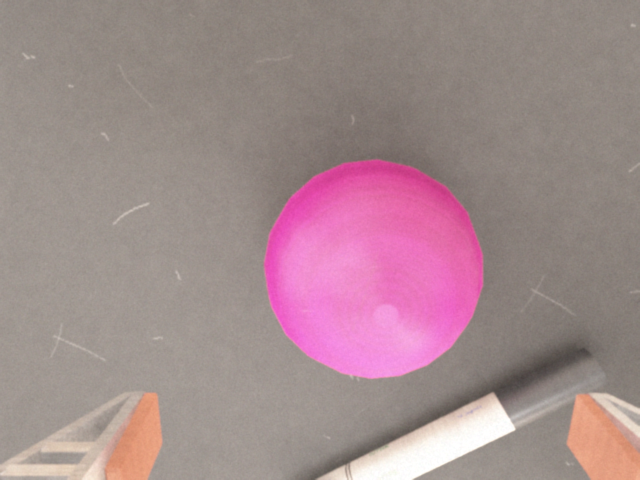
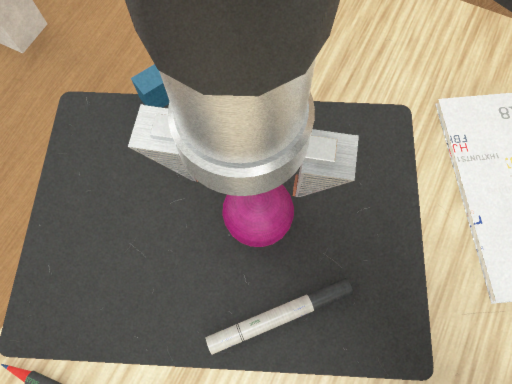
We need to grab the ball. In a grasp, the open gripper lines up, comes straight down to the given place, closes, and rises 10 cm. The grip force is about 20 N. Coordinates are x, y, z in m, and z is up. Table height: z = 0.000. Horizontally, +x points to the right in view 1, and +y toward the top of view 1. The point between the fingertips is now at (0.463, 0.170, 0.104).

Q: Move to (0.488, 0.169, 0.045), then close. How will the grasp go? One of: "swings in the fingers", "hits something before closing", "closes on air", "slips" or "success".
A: hits something before closing
